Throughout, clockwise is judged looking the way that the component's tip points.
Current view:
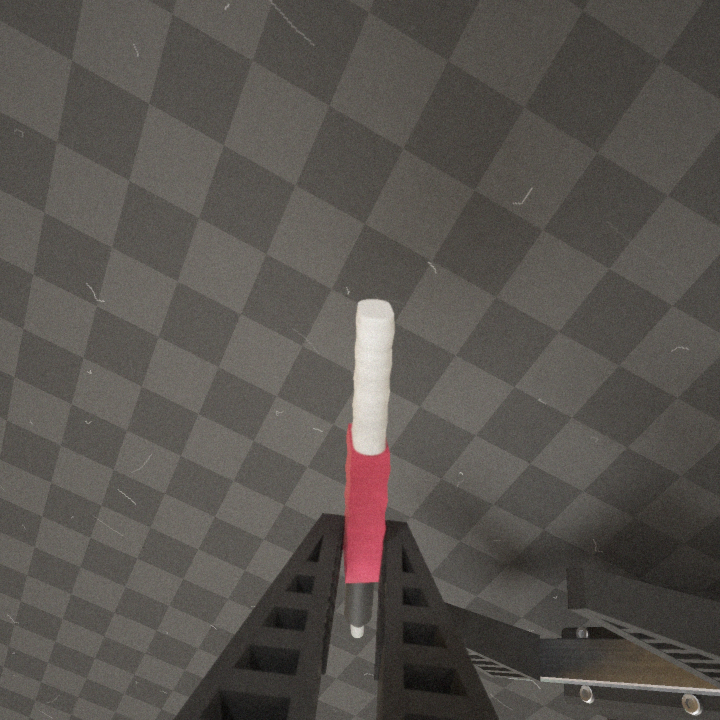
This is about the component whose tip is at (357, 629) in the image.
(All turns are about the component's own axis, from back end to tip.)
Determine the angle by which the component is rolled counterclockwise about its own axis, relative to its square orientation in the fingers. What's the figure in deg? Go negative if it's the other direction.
9

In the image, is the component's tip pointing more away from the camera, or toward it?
Away
